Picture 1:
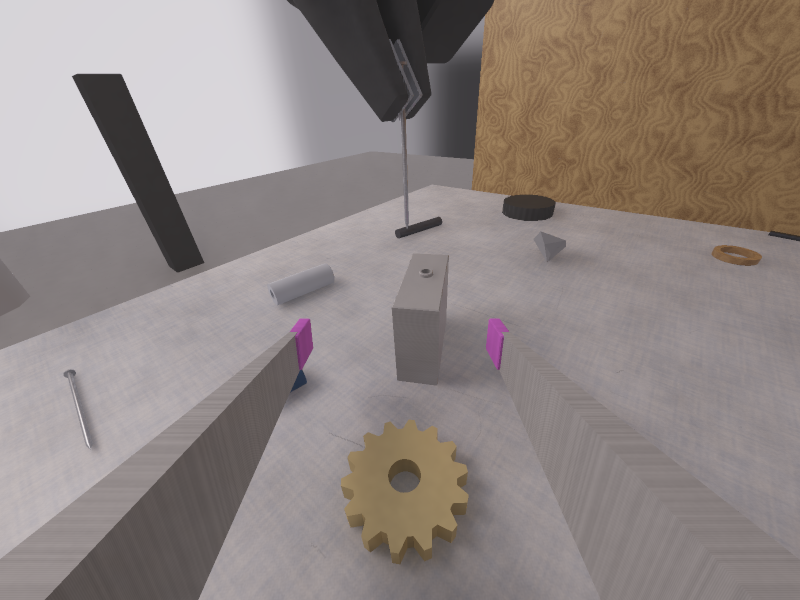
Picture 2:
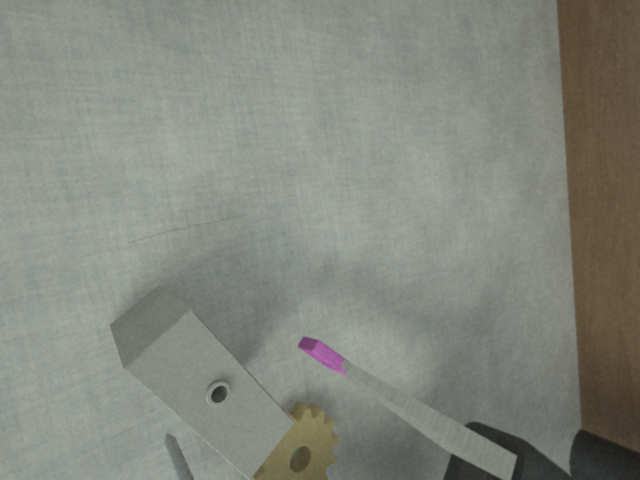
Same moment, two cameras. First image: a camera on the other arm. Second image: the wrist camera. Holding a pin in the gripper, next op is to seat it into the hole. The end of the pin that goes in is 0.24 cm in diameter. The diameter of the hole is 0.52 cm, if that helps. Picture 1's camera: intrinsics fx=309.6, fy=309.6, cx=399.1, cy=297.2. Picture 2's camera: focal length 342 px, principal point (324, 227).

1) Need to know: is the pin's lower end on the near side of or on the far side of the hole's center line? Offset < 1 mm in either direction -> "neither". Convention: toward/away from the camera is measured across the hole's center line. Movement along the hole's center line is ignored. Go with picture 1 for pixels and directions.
Far side
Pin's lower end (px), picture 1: (407, 228)
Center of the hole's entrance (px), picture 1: (426, 271)
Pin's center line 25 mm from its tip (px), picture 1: (405, 182)
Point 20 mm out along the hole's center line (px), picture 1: (425, 236)
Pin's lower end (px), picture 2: (166, 433)
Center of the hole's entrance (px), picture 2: (219, 394)
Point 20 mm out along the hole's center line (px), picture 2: (245, 425)
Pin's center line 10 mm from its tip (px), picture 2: (177, 456)
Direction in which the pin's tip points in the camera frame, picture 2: [-0.59, -0.01, 0.81]
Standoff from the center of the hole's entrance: 18.3 mm
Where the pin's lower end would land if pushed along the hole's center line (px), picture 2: (152, 400)
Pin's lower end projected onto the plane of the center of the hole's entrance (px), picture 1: (408, 258)
